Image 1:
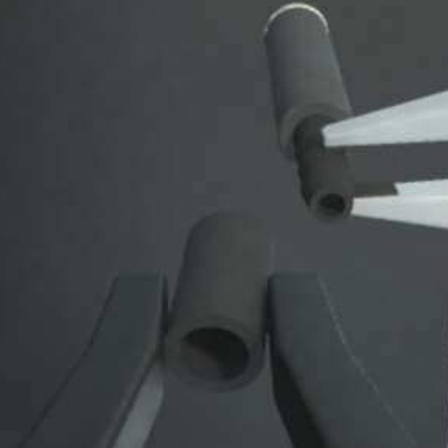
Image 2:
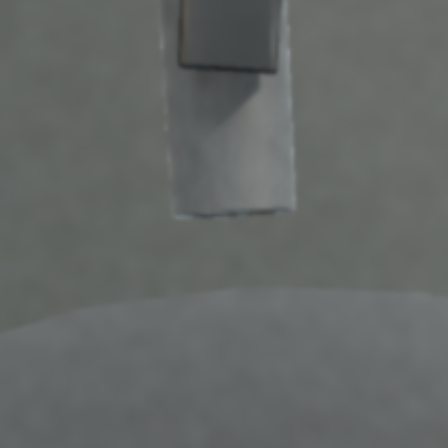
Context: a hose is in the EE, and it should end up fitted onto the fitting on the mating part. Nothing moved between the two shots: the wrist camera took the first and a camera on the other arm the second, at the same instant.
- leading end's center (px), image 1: (230, 247)
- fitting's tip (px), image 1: (331, 205)
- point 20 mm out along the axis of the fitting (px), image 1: (344, 266)
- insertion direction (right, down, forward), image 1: [0.00, -0.56, 0.83]
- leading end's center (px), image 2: (234, 214)
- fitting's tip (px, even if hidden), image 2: (254, 323)
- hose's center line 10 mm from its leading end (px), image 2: (229, 133)
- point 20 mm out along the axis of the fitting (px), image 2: (245, 139)
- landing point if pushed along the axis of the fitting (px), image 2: (238, 300)
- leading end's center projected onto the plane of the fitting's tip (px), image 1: (229, 215)
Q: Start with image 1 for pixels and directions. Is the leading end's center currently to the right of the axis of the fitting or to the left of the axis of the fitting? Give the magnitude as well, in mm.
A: left, 19.4 mm
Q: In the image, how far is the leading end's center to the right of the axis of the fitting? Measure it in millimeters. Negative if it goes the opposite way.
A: -19.4
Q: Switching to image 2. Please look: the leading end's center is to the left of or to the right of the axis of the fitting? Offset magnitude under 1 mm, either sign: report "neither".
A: left
